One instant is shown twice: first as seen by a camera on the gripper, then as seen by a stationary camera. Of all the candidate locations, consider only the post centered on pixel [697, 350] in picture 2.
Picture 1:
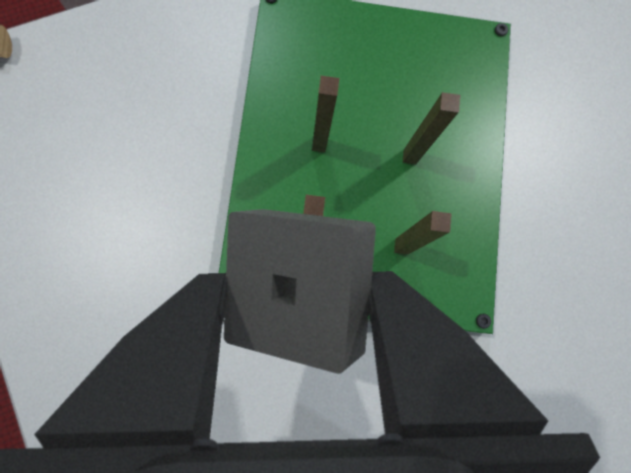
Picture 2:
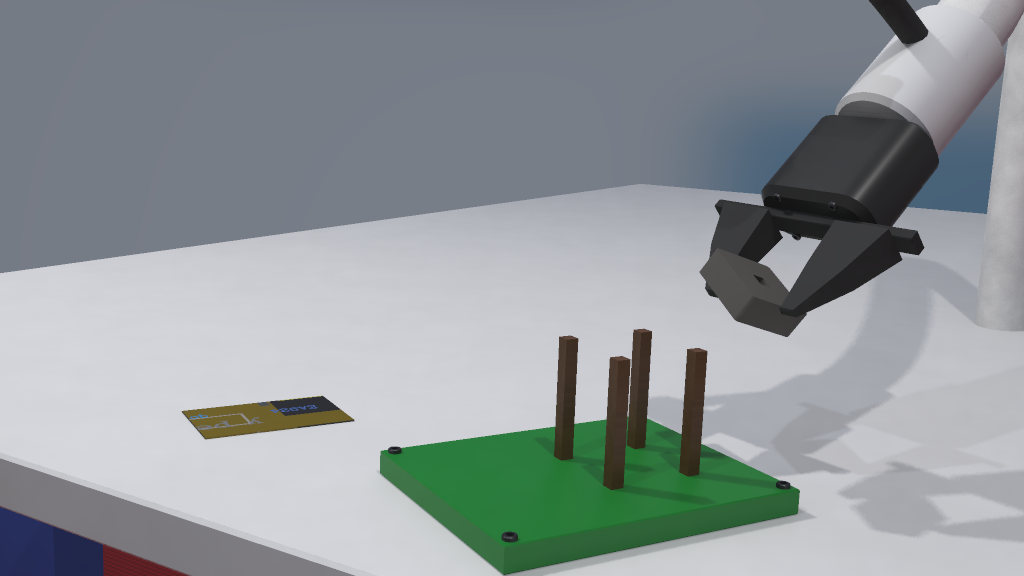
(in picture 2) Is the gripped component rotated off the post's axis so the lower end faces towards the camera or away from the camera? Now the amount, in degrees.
11 degrees away
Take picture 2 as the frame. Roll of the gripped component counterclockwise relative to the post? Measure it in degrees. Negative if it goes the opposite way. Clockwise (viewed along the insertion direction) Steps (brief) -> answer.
Across its lower end, its midline runs from [724, 280] to [762, 329]
Matched to the post, that would run from [724, 280] to [763, 330]
So it's rolled about 1° clockwise
So: -1
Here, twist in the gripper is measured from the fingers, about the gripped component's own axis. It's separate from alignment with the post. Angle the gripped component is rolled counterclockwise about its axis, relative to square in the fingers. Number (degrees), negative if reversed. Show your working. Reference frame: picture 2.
Across its lower end, its midline runs from [724, 280] to [762, 329]
Square in the fingers, that would run from [722, 279] to [764, 330]
So it's rolled about 5° clockwise
So: -5
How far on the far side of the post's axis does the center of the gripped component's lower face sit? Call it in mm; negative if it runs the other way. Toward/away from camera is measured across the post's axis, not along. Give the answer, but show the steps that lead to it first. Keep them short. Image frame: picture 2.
Picture 2: lower end at [743, 304], post at [697, 350]
Picture 1: lower end at [309, 279], post at [314, 205]
Let g be the gap along the axis, d the offset away from picture 2's camera, and s the offset to the right in picture 2
s ≈ 20.0 mm
In picture 2 it looks 23.6 mm out along the axis: 0.97 g + 0.23 d = 23.6
In picture 1 it looks 3.2 mm across the axis (right is positive): 0.81 d - 0.58 s = 3.2
Solving: g = 20.0 mm, d = 18.3 mm
So: 18.3
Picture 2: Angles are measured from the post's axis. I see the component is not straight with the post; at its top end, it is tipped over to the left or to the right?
It is tipped to the right.
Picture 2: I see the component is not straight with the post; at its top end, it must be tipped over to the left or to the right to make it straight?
It must be tipped to the left.
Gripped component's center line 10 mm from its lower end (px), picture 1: [292, 286]
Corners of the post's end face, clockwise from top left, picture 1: [305, 194], [325, 197], [323, 216], [303, 213]
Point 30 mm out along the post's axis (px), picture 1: [319, 181]
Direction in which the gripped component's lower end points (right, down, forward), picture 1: [0.45, -0.10, 0.89]
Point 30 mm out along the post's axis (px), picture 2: [701, 287]
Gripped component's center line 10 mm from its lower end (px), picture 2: [755, 288]
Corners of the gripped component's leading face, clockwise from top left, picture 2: [697, 270], [750, 289], [789, 338], [735, 321]
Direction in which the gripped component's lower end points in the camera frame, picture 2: [-0.52, 0.75, 0.41]
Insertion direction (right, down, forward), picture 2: [-0.04, 0.98, 0.18]
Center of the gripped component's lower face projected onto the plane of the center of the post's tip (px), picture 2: [740, 344]
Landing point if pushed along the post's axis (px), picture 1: [307, 284]
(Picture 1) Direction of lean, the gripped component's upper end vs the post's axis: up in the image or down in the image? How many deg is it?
14 degrees down
